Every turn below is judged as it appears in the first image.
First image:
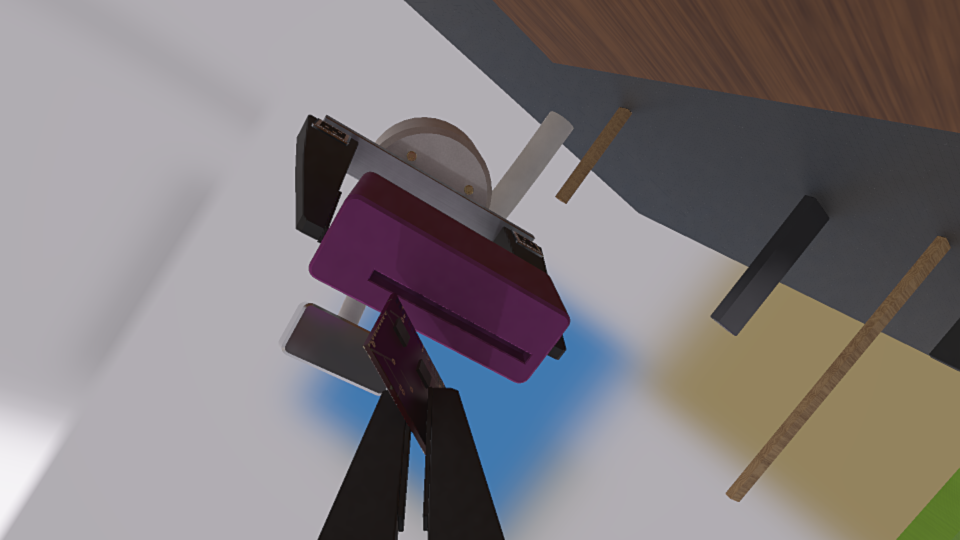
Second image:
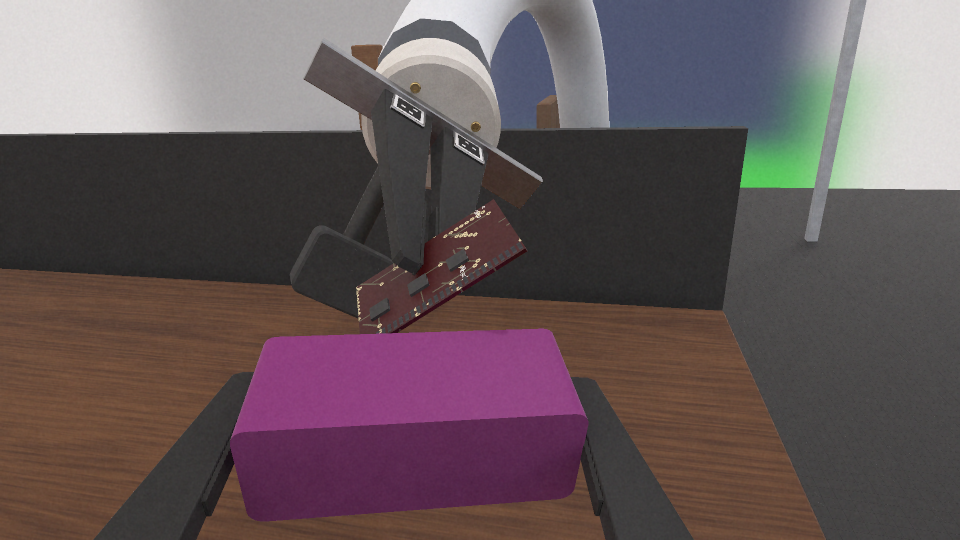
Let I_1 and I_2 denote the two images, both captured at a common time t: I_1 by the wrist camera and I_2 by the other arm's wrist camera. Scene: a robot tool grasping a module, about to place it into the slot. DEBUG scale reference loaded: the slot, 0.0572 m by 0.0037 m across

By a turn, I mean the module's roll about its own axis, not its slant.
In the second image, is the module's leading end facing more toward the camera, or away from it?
toward

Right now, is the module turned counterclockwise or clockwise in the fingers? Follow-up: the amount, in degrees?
counterclockwise, 26°
